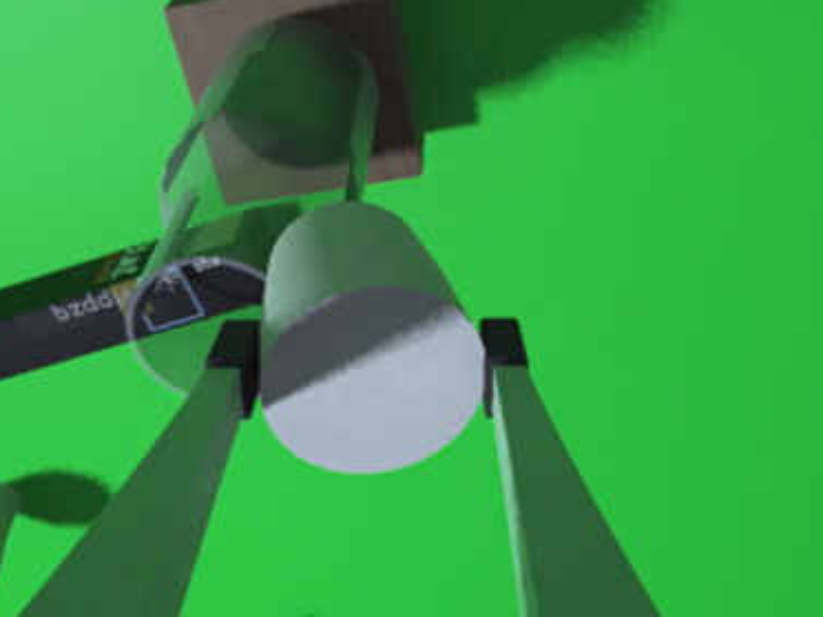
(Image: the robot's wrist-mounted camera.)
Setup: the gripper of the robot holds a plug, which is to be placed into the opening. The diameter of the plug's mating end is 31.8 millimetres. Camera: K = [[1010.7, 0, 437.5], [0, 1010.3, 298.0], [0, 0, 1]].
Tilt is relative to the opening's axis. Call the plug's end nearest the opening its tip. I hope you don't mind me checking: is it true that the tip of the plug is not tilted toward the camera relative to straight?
Yes

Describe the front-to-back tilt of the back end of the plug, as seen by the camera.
Leaning toward the camera

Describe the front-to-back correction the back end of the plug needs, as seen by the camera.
Leaning away from the camera

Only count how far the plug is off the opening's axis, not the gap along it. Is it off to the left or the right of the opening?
right

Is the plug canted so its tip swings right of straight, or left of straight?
Left

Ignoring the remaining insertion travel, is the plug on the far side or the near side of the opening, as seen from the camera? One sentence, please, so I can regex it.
It is on the near side.
